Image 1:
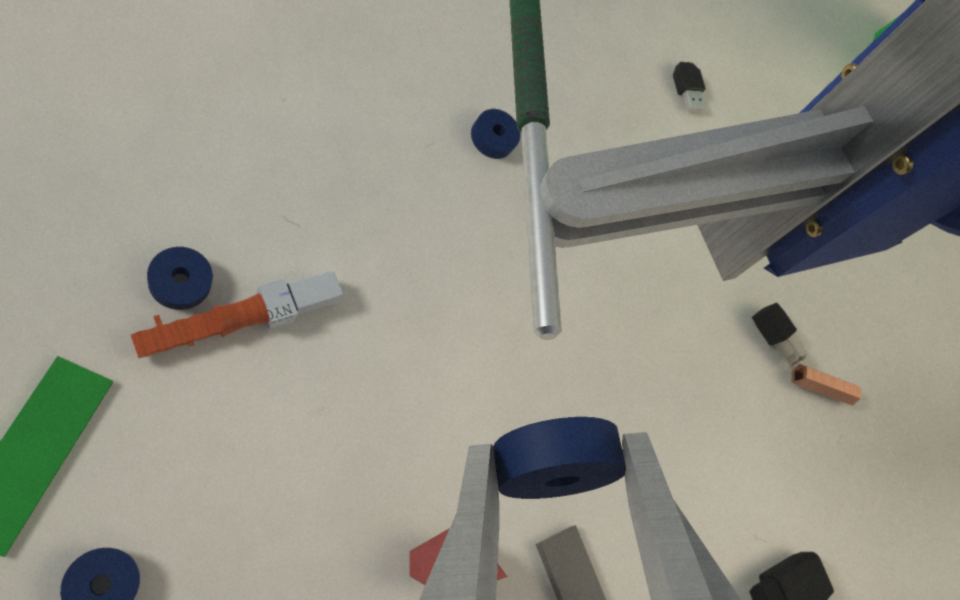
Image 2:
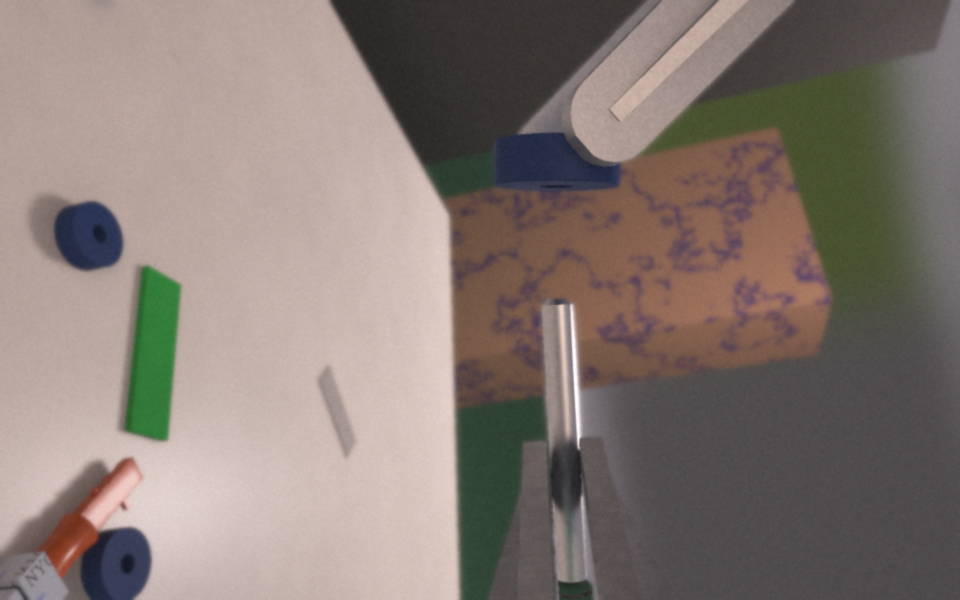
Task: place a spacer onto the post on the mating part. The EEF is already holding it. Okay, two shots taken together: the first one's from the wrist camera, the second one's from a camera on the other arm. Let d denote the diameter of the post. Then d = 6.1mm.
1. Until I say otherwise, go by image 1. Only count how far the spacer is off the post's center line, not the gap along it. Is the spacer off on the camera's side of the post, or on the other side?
the camera's side
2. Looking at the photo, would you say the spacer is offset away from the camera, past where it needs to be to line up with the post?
No
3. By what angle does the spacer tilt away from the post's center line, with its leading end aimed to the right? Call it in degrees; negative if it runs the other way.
-5.9
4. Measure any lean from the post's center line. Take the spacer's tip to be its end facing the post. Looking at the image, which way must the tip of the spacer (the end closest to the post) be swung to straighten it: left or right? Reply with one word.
right
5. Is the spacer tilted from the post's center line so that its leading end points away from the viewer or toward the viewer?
Away
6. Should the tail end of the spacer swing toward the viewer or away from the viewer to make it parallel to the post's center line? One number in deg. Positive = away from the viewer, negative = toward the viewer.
+2.1
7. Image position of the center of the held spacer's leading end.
[555, 438]
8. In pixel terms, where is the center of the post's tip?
[548, 336]
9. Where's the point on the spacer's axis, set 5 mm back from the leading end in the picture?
[559, 462]
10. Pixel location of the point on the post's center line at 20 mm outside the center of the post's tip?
[554, 428]
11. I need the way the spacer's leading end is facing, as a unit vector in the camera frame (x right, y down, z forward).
[-0.12, -0.87, 0.47]
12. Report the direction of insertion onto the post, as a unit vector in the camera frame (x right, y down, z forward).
[-0.02, -0.90, 0.43]
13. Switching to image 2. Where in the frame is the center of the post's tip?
[556, 298]
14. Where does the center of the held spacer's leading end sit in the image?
[556, 186]
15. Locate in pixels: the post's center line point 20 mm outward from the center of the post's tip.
[551, 198]
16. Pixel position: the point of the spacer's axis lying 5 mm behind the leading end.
[556, 161]
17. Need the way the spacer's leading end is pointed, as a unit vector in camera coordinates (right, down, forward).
[-0.01, 1.00, 0.07]
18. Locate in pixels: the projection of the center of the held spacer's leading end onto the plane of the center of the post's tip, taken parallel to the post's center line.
[562, 298]
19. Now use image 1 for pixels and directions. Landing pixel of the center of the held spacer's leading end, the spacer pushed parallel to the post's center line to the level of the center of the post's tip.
[547, 334]
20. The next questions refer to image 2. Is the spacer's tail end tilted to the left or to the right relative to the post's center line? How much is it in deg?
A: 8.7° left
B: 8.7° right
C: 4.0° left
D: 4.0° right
D
